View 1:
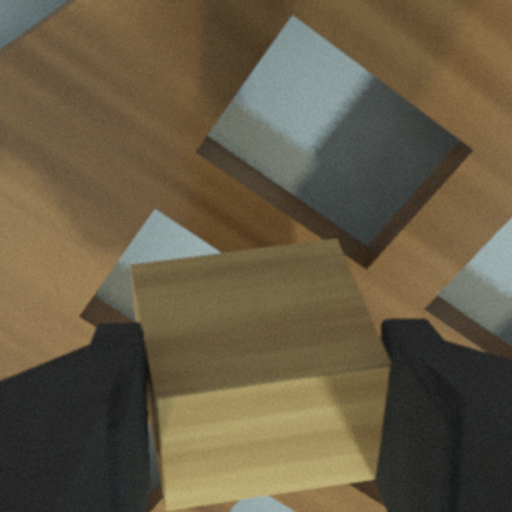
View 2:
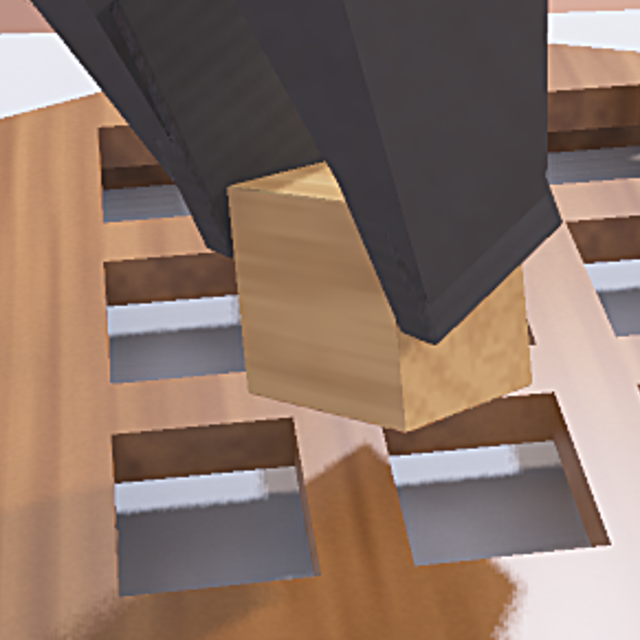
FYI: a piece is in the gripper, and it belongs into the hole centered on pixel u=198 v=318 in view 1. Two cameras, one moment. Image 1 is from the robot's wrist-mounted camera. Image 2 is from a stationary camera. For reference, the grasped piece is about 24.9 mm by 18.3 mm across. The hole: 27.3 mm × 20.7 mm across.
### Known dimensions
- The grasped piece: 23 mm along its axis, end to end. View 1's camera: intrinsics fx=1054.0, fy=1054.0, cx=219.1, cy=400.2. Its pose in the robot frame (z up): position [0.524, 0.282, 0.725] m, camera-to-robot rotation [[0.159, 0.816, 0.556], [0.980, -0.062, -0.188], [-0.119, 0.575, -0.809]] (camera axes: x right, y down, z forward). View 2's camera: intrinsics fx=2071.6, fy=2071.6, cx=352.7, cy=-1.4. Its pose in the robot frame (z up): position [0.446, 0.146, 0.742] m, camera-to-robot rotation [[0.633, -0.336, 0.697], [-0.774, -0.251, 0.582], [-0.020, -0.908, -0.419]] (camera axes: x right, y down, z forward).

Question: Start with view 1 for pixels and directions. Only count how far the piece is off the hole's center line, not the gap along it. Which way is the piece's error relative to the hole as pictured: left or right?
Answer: Right
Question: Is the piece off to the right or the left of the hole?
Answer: It's off to the right.
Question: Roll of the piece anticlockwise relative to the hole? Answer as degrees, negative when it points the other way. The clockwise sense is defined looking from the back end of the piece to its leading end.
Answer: 35.5
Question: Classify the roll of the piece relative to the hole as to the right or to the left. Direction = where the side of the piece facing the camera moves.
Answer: Left
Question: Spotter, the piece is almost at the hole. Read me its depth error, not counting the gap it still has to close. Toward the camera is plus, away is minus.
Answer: +9.9 mm
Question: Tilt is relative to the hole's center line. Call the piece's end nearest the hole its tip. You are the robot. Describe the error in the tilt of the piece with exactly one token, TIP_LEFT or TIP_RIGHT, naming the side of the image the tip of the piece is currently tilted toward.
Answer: TIP_LEFT
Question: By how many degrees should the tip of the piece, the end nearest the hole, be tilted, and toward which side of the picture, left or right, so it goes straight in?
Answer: 18.4° to the right
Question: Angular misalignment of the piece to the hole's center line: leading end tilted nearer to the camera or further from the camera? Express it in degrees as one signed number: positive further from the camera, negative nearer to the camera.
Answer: -5.7
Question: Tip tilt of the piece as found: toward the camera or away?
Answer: As found, the tip is tilted 5.7° toward the camera.
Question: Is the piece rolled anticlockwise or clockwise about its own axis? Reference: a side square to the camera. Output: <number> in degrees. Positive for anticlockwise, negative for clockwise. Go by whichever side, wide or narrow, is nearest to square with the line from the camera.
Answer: -11.9
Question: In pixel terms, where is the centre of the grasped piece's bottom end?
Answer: [235, 309]
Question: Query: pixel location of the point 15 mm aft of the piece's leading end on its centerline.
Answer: [259, 392]
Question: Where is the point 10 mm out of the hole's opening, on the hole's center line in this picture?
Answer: [188, 357]
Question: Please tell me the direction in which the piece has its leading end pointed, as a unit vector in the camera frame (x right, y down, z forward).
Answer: [-0.17, -0.69, 0.70]
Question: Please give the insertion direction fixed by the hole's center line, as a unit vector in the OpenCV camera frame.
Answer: [0.12, -0.58, 0.81]
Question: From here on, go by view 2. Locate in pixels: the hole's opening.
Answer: [488, 473]
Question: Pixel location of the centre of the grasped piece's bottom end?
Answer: [388, 389]
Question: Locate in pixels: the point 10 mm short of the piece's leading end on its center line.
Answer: [379, 298]
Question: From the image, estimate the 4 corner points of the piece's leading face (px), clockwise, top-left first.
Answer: [248, 394], [372, 351], [532, 385], [406, 433]
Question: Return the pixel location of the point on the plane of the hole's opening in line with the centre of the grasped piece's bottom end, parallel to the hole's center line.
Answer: [389, 481]
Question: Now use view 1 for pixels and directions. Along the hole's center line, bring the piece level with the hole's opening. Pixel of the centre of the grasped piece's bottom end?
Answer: [244, 264]
